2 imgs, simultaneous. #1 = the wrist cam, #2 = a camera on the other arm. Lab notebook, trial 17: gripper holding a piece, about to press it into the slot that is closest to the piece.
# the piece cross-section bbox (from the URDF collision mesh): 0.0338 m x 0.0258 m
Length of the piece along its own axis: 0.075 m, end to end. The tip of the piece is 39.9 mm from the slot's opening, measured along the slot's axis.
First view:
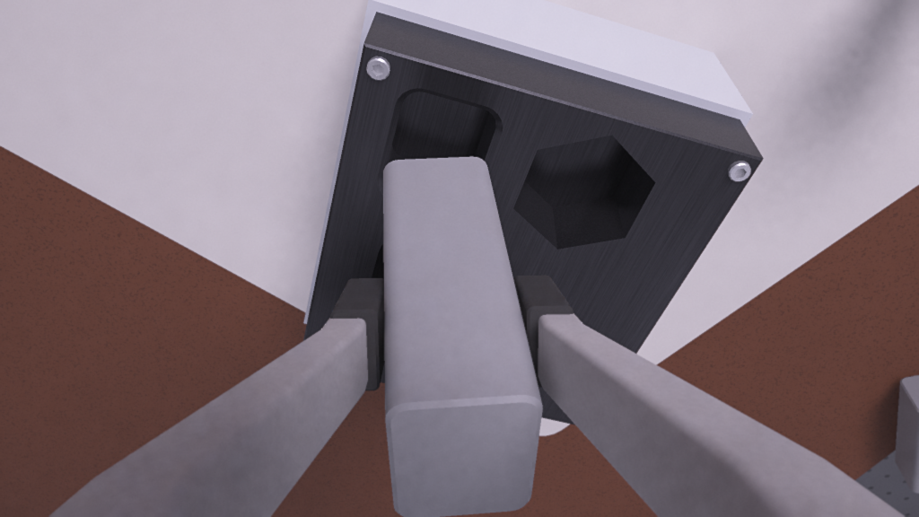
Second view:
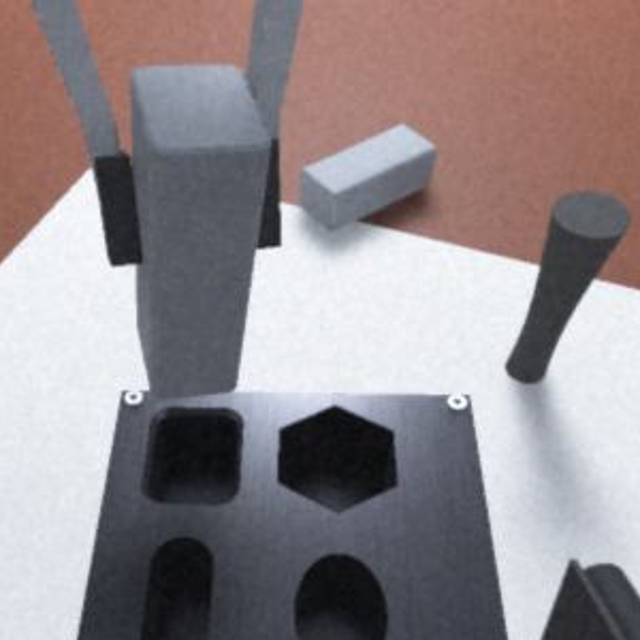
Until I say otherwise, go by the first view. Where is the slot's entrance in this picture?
(437, 156)
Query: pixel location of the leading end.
(436, 213)
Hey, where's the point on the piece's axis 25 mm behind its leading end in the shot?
(443, 276)
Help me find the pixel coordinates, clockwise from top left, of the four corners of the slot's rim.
(405, 90), (500, 117), (465, 215), (379, 192)
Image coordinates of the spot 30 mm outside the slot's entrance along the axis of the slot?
(430, 211)
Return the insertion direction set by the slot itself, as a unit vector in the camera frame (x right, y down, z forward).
[0.04, -0.62, 0.78]
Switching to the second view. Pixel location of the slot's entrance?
(193, 453)
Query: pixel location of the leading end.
(185, 355)
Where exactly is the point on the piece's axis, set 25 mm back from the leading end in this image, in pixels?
(189, 290)
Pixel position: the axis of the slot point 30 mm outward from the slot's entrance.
(185, 395)
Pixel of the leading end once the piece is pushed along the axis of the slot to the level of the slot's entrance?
(196, 437)
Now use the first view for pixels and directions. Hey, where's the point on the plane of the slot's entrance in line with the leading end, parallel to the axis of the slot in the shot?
(445, 138)
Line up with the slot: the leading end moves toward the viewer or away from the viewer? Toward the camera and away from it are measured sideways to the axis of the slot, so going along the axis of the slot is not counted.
away
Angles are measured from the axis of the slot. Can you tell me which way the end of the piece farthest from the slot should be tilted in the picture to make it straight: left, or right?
Left
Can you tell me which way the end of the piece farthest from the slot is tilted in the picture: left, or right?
Right
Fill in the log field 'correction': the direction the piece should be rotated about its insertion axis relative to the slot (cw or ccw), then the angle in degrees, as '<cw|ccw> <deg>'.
cw 16
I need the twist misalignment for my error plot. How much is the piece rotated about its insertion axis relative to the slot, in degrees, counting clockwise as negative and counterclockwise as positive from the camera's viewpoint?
16°
